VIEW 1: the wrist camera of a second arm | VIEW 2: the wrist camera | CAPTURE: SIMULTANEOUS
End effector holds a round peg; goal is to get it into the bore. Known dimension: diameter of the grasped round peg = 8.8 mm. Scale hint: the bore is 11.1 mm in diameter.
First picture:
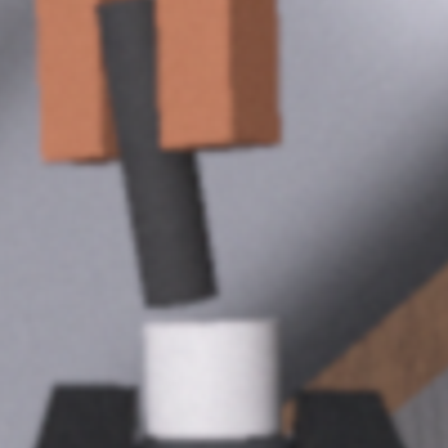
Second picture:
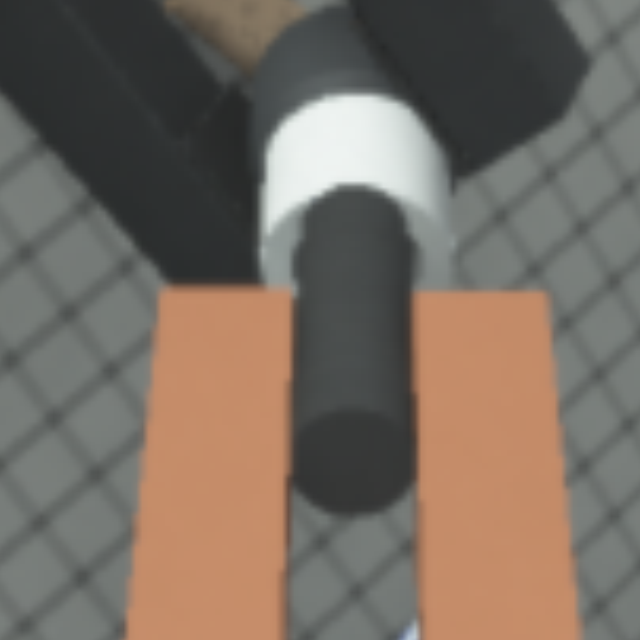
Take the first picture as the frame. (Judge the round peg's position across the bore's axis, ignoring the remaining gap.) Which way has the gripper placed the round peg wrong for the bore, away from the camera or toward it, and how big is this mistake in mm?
Toward the camera, 4.6 mm.
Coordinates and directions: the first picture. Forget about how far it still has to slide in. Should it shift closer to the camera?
No
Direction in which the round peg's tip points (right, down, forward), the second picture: [0.01, -0.52, 0.85]
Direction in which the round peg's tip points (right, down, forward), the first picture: [0.16, 0.96, 0.22]
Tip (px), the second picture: (354, 232)
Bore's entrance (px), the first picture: (211, 322)
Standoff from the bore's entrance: 2.8 mm
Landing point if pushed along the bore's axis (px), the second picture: (354, 210)
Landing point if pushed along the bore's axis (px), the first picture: (182, 324)
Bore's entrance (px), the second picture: (356, 264)
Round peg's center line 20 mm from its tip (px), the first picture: (153, 127)
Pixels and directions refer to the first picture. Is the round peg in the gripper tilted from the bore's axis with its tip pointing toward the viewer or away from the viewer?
Away
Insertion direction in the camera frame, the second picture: [0.01, -0.69, 0.73]
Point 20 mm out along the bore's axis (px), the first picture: (207, 153)
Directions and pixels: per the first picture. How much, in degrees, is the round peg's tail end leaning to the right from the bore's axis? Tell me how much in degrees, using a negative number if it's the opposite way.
-7
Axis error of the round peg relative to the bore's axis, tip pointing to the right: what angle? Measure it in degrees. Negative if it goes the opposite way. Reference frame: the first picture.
7
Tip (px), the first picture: (181, 300)
